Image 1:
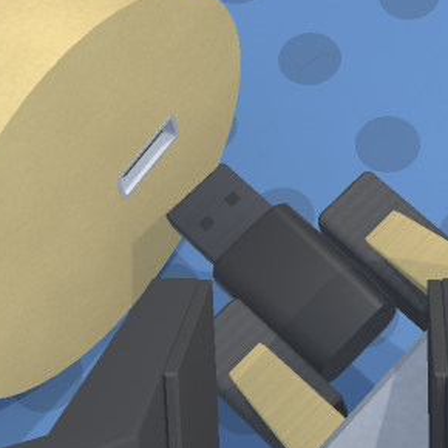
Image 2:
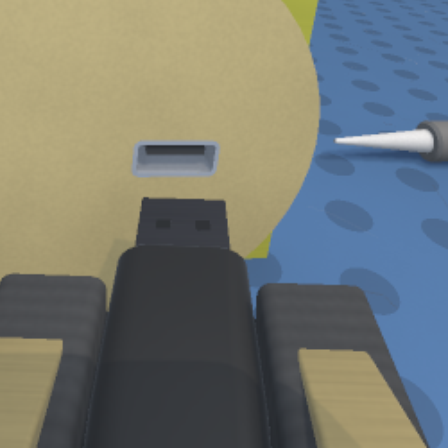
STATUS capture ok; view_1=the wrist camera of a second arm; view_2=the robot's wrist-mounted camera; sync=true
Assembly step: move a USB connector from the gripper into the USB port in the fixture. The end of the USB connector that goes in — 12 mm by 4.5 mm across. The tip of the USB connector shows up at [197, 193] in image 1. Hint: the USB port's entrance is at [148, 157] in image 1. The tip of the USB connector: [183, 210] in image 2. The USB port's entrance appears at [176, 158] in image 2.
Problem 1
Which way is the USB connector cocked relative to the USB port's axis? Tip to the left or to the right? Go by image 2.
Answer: right
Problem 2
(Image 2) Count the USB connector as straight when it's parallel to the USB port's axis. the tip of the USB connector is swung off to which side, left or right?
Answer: right
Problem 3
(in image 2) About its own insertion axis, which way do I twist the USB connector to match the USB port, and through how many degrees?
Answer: Clockwise, through 5 degrees.
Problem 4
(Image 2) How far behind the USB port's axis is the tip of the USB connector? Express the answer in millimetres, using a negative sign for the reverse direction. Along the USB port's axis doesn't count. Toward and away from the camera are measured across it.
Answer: 2.8
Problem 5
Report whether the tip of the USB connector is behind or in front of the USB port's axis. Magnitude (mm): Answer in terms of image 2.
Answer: behind, 2.8 mm
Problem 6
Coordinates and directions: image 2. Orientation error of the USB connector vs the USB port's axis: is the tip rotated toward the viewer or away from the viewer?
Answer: away
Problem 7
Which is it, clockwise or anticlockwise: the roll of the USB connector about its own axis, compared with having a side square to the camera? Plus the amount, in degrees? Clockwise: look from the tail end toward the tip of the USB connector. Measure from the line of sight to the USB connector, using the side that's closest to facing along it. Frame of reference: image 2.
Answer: 0 deg
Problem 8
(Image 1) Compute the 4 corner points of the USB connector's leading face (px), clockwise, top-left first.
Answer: [164, 215], [222, 160], [228, 173], [171, 226]
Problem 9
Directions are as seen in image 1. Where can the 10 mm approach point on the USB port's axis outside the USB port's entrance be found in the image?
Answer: [201, 187]
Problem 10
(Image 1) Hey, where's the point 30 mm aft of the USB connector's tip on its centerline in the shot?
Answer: [335, 320]
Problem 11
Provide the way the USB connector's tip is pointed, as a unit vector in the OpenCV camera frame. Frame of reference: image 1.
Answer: [-0.72, -0.60, 0.35]
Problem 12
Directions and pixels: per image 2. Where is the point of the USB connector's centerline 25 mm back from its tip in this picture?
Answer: [179, 383]
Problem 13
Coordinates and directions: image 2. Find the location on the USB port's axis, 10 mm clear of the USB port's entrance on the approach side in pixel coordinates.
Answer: [188, 198]
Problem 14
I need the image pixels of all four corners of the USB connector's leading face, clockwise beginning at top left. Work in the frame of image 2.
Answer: [142, 196], [225, 198], [223, 225], [142, 222]
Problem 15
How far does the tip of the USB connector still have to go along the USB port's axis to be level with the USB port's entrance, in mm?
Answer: 8.7 mm
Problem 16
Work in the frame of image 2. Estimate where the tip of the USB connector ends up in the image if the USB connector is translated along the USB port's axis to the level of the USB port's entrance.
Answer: [173, 175]
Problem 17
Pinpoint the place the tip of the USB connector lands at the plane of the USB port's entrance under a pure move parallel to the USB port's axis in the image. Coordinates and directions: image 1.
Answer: [151, 167]
